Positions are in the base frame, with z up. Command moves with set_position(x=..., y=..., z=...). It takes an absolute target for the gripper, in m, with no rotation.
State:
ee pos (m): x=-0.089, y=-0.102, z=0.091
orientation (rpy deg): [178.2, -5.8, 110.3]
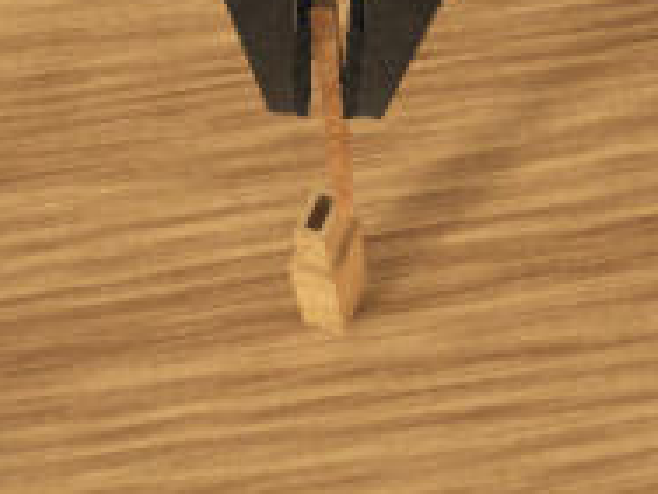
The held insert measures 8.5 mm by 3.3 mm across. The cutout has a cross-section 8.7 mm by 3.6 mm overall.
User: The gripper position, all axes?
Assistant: x=-0.089, y=-0.102, z=0.091
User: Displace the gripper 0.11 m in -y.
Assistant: set_position(x=-0.089, y=-0.212, z=0.091)
